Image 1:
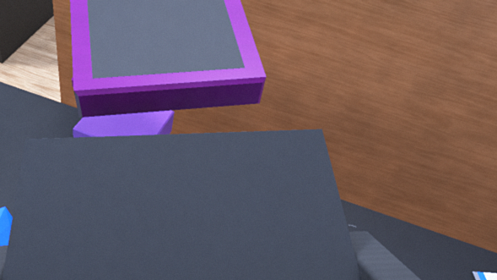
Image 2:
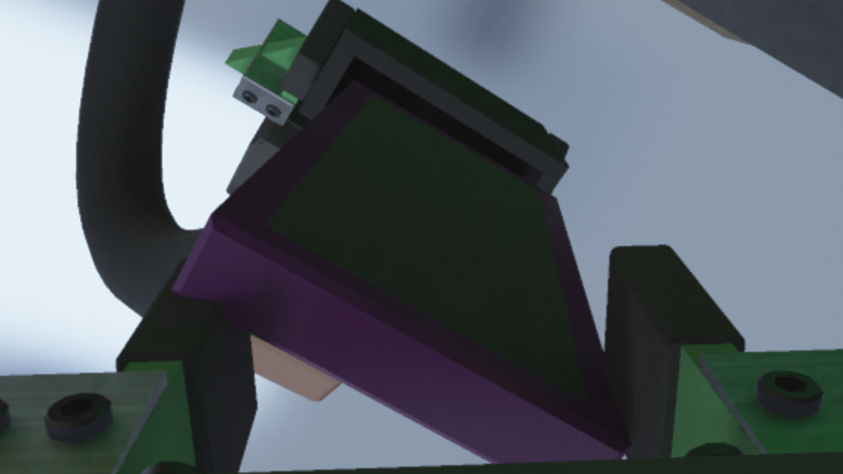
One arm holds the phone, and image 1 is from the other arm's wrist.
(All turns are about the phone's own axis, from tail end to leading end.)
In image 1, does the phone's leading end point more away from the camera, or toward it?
toward
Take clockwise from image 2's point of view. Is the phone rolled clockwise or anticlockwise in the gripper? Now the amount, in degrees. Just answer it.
31° clockwise
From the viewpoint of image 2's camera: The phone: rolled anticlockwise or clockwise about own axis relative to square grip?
clockwise
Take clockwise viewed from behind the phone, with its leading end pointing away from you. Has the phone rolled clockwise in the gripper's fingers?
yes
